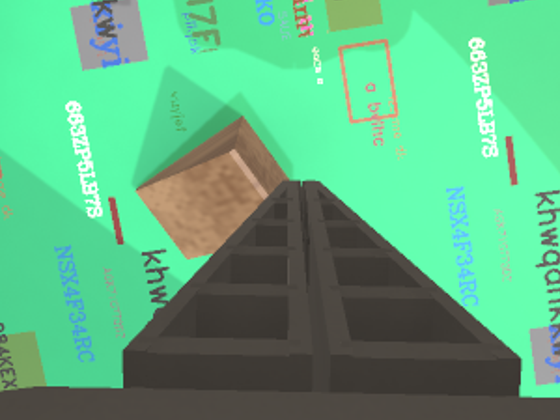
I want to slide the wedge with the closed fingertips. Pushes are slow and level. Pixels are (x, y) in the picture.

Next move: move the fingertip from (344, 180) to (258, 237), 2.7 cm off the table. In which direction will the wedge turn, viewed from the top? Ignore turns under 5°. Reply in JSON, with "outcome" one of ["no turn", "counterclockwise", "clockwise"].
{"outcome": "clockwise"}
